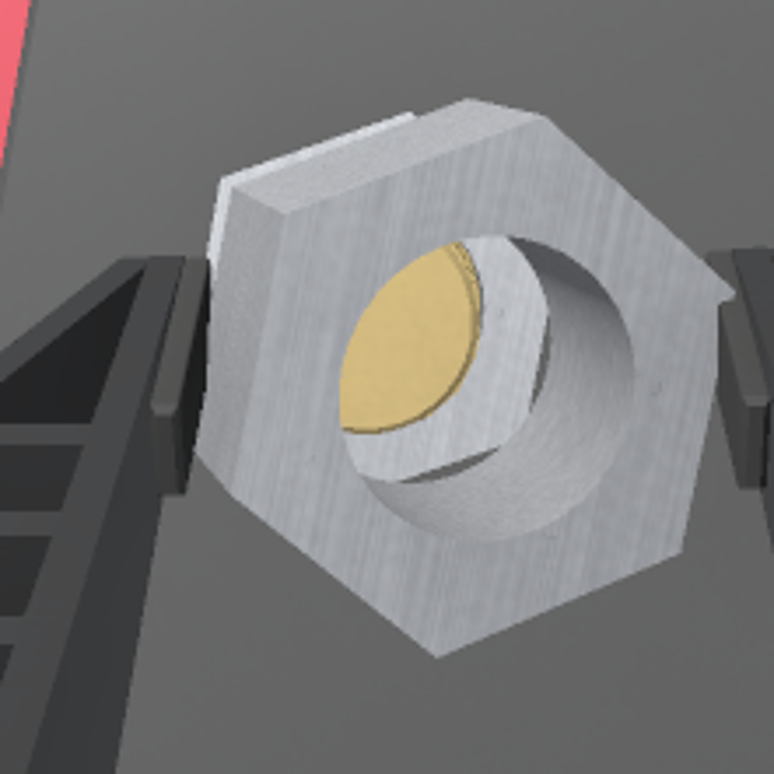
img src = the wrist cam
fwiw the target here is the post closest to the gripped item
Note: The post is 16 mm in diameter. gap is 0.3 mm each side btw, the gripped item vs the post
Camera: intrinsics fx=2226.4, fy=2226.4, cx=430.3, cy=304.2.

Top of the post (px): (364, 322)
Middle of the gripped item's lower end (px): (418, 346)
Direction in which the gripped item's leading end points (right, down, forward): [-0.29, -0.16, 0.95]
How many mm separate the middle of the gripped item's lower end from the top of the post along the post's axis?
Hard to tell from nearly end-on: about 16 to 32 mm. A look from the side would settle it.
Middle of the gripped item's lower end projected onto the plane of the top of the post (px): (423, 321)
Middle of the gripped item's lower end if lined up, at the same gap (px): (351, 346)
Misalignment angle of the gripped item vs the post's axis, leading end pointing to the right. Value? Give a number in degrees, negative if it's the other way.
-17
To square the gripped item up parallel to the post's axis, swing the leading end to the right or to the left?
Right
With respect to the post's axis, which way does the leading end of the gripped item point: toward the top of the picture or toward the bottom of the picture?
Up
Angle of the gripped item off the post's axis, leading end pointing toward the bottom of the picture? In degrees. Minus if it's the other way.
-5
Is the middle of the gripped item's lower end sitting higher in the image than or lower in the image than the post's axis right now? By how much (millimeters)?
0.0 mm
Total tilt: 18°
